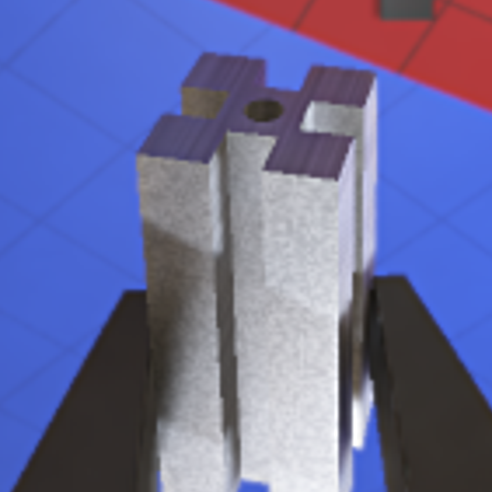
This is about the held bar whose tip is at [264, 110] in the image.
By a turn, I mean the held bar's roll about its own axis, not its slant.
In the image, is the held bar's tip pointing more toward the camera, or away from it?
toward
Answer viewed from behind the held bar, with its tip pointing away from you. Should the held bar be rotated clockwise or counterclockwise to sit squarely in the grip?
clockwise
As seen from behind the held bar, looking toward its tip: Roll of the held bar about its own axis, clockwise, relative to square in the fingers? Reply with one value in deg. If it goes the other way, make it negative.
-17
